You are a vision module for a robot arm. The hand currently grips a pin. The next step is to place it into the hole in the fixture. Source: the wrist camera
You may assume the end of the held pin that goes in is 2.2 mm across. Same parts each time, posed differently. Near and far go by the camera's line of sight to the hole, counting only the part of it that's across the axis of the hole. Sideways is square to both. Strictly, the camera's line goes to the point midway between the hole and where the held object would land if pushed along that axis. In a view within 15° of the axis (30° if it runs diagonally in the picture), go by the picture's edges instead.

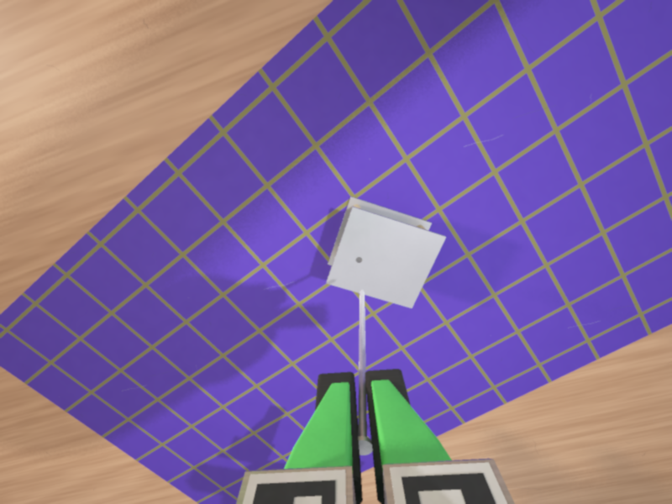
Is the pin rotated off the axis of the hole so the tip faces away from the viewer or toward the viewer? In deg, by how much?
away, 2°
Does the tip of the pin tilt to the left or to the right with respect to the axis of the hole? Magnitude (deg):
right, 4°
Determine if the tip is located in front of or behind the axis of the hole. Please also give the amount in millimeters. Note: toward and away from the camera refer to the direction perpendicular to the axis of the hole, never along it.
behind, 3.4 mm
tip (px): (362, 289)
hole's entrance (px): (359, 260)
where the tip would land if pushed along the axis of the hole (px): (358, 265)

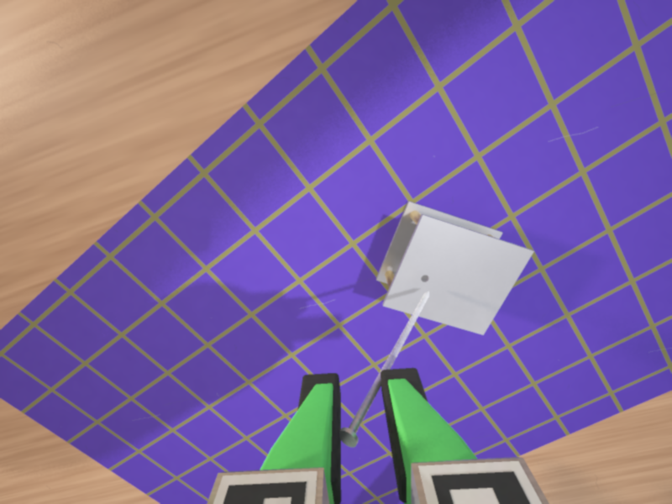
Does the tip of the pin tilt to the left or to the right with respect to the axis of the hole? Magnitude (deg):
right, 25°
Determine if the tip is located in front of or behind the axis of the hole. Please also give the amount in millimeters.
behind, 3.4 mm
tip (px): (428, 291)
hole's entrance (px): (425, 278)
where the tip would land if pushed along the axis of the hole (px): (425, 285)

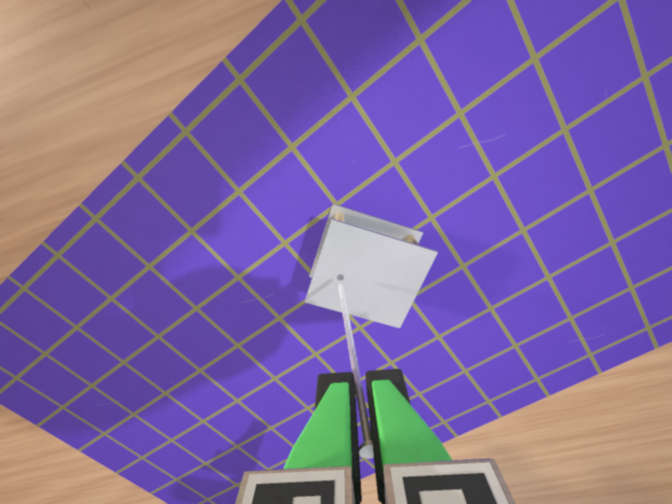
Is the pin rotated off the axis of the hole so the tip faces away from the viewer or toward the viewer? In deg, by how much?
0°
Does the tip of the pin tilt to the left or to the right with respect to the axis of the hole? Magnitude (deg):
left, 5°
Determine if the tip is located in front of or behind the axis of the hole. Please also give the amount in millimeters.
in front, 1.4 mm
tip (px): (340, 283)
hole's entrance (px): (340, 277)
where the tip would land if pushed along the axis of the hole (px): (340, 274)

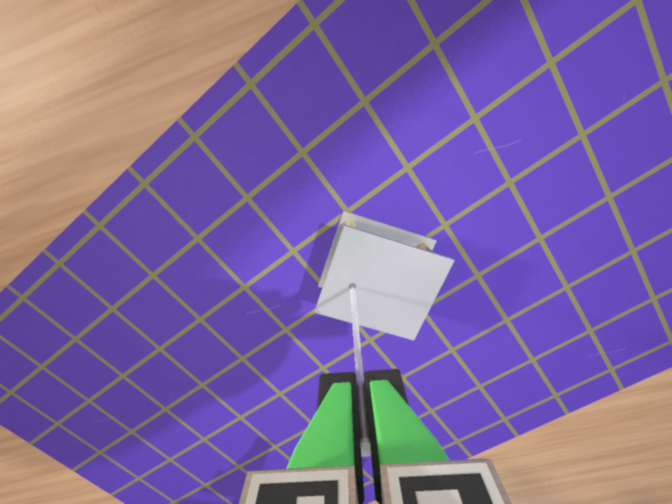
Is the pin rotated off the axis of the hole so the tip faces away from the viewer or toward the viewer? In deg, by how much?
0°
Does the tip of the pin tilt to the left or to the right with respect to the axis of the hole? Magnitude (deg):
0°
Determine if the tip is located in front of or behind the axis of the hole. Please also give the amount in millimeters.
0.0 mm
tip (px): (352, 287)
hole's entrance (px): (352, 286)
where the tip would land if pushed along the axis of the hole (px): (352, 286)

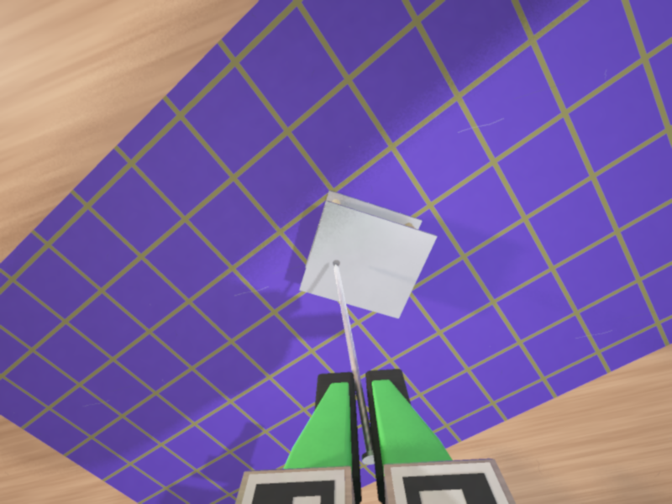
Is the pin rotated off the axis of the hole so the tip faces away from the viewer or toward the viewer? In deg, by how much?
toward, 12°
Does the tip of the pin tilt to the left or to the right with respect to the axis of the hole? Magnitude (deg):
left, 7°
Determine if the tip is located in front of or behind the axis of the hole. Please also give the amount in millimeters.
in front, 2.5 mm
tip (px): (335, 264)
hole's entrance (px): (336, 263)
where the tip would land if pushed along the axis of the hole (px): (335, 258)

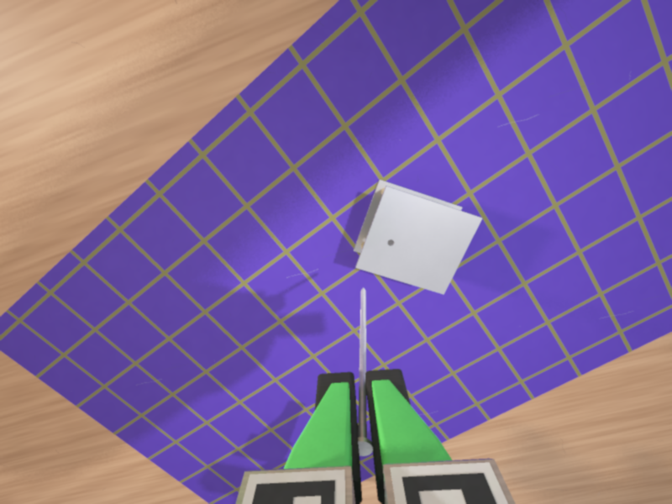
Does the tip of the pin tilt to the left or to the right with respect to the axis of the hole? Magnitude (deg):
right, 4°
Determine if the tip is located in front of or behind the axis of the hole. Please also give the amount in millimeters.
behind, 8.1 mm
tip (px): (363, 287)
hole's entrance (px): (390, 242)
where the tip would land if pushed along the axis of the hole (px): (360, 266)

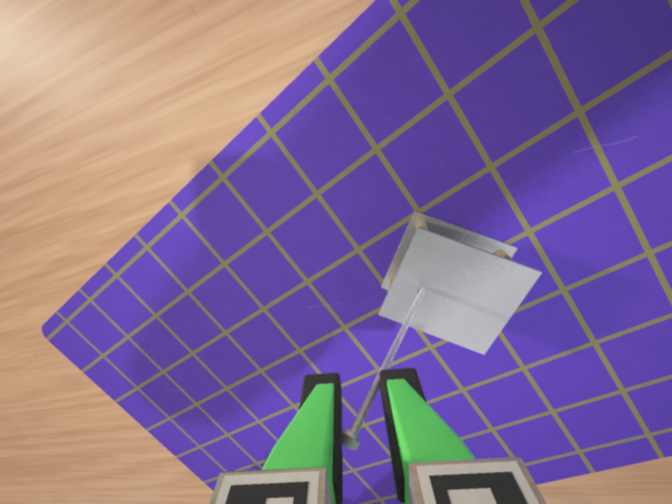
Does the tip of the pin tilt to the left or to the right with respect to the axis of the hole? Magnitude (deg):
right, 17°
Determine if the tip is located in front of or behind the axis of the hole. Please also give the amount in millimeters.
in front, 2.2 mm
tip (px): (424, 287)
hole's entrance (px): (421, 291)
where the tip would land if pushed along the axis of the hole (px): (424, 286)

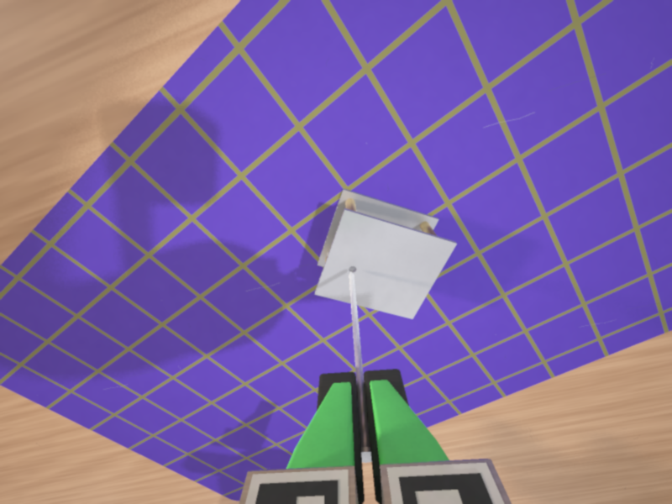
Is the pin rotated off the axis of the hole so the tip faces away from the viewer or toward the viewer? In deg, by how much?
0°
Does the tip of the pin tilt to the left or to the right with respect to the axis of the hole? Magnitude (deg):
0°
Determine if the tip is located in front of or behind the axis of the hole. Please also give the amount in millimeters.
in front, 0.8 mm
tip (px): (351, 271)
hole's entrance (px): (352, 269)
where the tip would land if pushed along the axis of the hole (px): (350, 268)
